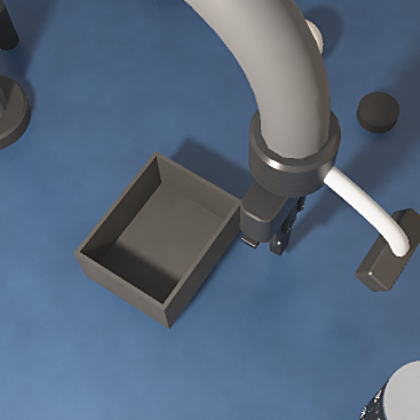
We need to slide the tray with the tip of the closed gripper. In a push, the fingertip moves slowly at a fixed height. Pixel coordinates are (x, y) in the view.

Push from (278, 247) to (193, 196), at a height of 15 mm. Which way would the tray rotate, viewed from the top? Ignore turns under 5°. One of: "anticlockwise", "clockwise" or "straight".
anticlockwise
